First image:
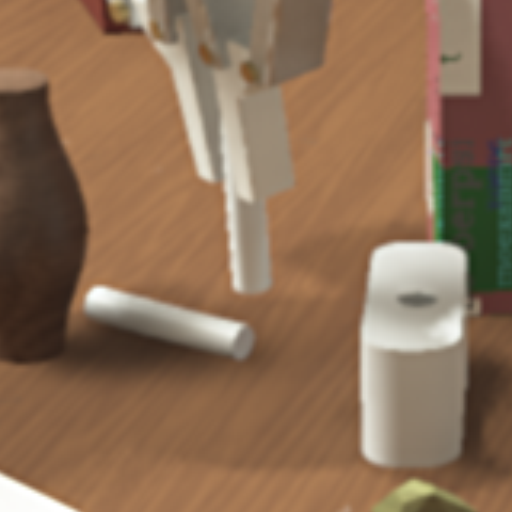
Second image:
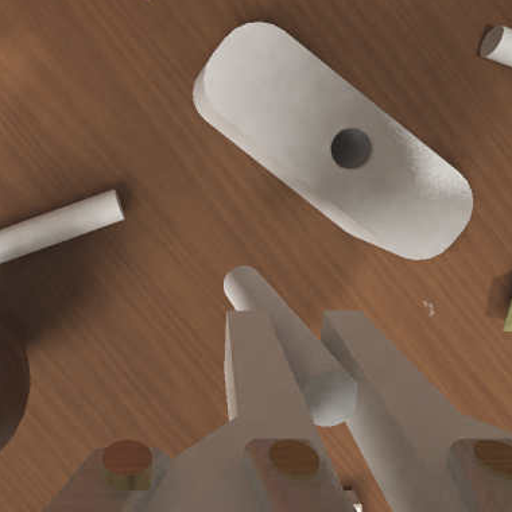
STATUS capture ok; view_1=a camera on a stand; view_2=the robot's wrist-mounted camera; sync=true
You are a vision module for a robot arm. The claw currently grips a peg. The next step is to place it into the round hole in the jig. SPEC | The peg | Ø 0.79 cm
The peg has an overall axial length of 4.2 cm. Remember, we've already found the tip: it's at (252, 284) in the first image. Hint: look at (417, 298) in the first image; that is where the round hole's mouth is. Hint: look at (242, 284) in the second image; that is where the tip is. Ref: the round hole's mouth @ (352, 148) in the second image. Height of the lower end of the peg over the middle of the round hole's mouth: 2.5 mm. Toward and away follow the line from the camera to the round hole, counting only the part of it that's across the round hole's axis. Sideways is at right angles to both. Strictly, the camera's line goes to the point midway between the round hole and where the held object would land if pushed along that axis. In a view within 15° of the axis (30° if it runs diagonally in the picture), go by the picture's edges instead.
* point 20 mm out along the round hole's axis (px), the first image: (417, 213)
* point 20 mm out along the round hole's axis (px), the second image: (396, 148)
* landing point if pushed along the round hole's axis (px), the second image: (240, 281)
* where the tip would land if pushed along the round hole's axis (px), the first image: (253, 295)
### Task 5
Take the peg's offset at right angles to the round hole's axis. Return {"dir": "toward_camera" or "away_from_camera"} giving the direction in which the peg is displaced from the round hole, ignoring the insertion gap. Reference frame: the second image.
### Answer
{"dir": "toward_camera"}
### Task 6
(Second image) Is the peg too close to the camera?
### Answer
Yes.
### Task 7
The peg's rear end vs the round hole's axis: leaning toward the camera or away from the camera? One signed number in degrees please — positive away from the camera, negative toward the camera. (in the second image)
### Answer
8
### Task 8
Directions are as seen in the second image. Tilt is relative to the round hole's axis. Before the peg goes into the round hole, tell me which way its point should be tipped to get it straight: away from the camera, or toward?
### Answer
Away
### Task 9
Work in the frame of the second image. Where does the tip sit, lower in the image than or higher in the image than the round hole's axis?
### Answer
lower
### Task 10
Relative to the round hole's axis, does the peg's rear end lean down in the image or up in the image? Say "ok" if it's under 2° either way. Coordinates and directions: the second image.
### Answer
down
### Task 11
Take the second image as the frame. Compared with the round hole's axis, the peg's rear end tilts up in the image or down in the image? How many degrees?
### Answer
3° down
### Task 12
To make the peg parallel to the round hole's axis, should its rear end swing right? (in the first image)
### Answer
yes
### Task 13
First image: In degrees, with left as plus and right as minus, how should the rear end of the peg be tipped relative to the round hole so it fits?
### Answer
-2°
